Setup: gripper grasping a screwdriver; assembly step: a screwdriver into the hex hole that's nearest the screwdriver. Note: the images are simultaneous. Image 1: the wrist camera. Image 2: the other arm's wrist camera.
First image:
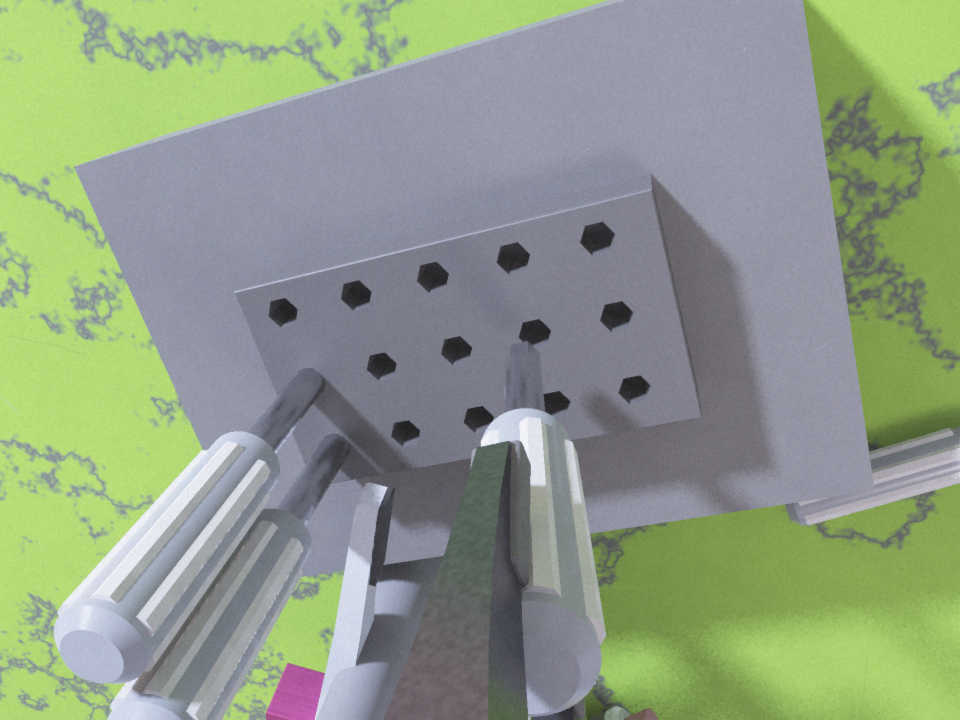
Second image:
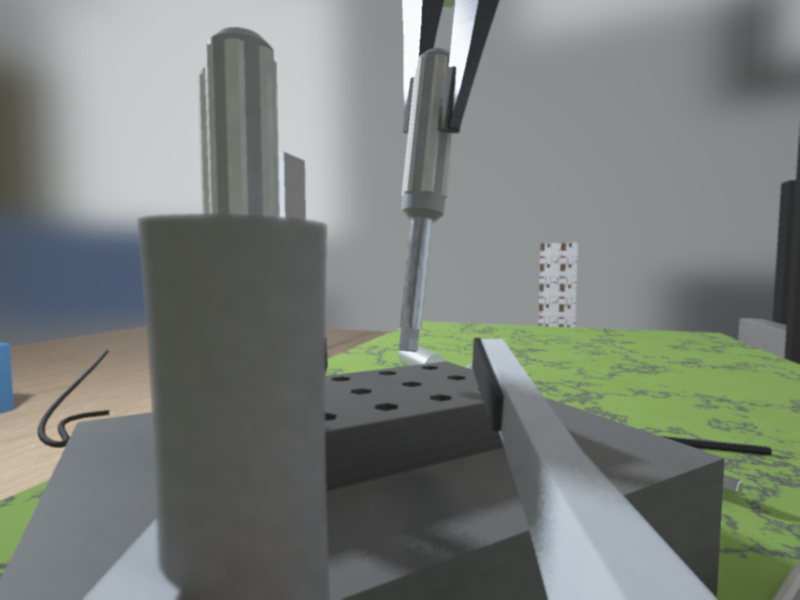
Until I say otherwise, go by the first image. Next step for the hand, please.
Tilt the screwdriver's rear end 5.8° to the left and 6.7° further from the camera, pivoting on its tip. Move the screwdriver 1.5 mm to the right and 0.9 mm nearer to the camera. Then guide it straight in.

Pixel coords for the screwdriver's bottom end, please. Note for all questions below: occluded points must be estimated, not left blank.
(522, 356)

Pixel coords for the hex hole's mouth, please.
(534, 334)

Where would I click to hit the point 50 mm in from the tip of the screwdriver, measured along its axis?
(525, 430)

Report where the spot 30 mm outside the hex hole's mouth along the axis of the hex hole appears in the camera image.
(522, 378)

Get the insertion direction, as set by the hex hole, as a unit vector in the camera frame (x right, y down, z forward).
[0.15, -0.40, 0.90]

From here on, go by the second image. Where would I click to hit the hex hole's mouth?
(411, 384)

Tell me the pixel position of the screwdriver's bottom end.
(408, 351)

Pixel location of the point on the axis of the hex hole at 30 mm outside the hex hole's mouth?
(411, 315)

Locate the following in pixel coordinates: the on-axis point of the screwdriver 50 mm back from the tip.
(420, 235)

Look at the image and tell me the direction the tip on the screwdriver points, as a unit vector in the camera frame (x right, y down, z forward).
[-0.10, 0.99, -0.04]

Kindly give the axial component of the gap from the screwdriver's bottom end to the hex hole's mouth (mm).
14.6 mm

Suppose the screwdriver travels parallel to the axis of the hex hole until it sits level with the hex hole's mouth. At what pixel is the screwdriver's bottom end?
(408, 384)

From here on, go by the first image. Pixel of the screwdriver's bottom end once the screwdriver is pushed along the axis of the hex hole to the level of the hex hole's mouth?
(528, 335)
